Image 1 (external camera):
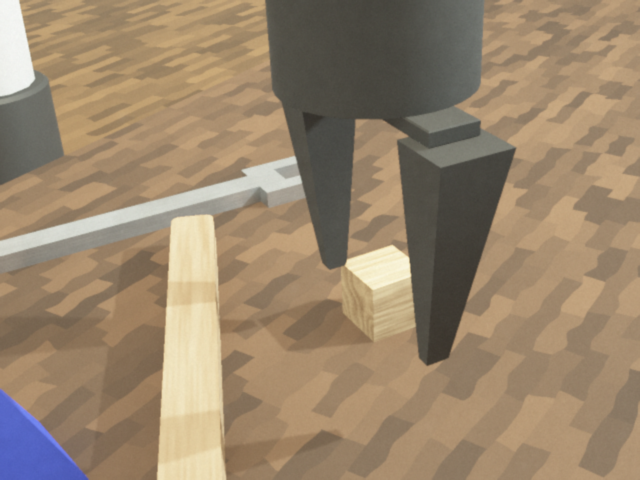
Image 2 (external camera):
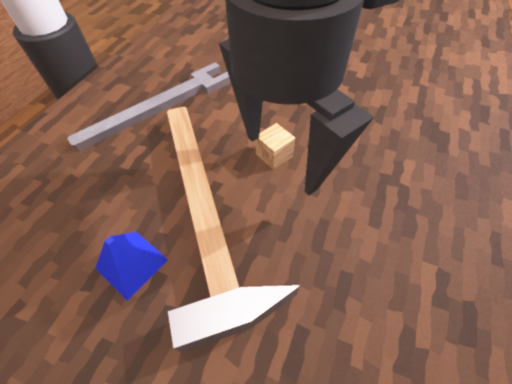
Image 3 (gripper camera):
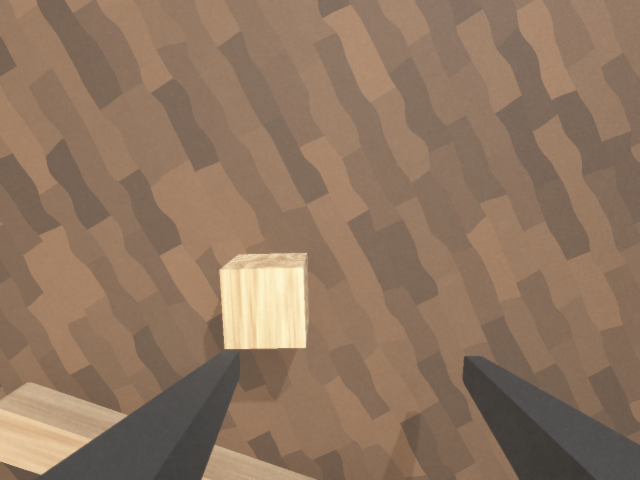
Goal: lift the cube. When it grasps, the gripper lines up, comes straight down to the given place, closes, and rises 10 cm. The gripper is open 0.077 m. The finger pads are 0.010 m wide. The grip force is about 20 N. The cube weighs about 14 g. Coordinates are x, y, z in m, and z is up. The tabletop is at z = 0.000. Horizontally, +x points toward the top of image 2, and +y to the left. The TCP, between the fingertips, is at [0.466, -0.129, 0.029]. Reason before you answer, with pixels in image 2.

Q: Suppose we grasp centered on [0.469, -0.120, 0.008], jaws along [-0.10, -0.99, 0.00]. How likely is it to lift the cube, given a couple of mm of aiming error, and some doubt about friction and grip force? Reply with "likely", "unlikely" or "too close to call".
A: Open fingertips: [232, 172] and [308, 177]
Their height above the table: 0.008 m
Way in: clear.
Between the pads: nothing. They close 0.008 m to the side of it.
Answer: unlikely
